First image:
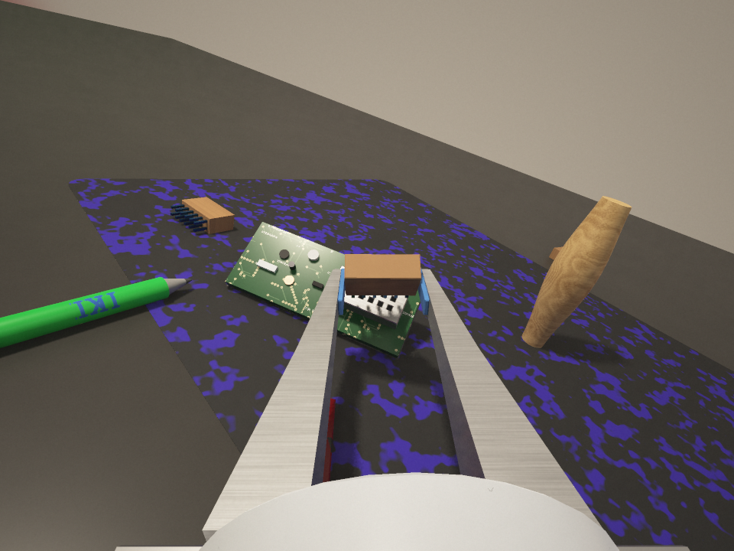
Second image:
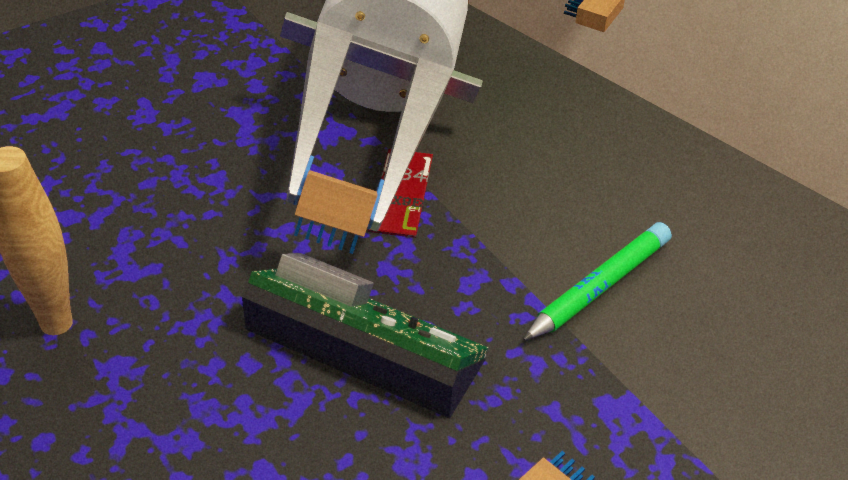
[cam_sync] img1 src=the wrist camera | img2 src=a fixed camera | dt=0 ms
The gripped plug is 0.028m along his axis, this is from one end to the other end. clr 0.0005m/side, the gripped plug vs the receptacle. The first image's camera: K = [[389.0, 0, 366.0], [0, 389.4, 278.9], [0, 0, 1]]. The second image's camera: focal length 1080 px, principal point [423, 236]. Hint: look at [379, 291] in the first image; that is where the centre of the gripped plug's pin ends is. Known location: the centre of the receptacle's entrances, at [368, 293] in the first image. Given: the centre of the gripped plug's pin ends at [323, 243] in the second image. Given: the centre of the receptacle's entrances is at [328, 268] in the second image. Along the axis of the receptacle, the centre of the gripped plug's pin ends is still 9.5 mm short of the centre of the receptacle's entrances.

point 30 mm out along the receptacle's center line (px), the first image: [369, 269]
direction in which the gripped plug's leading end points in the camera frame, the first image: [-0.01, 0.40, 0.92]
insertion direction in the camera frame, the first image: [-0.01, 0.39, 0.92]
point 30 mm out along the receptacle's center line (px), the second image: [349, 203]
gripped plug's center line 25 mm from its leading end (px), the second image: [340, 189]
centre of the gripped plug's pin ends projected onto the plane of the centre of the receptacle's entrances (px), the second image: [317, 263]
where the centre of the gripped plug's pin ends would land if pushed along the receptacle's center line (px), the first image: [378, 298]

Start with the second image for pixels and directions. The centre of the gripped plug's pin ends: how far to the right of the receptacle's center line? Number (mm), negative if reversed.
-5.4

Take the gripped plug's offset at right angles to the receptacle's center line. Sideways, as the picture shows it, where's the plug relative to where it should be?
Too far left

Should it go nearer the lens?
Yes

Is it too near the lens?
No

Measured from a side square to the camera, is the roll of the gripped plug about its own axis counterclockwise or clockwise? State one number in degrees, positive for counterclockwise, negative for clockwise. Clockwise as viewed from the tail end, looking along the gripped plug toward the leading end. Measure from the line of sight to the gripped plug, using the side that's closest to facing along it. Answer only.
1

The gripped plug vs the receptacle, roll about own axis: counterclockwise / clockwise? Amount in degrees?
counterclockwise, 24 deg

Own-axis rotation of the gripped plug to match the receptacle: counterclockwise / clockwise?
clockwise

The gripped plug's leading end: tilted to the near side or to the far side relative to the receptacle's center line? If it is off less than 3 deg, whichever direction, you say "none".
none

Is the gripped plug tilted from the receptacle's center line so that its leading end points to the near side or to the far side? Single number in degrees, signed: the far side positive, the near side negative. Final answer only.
1
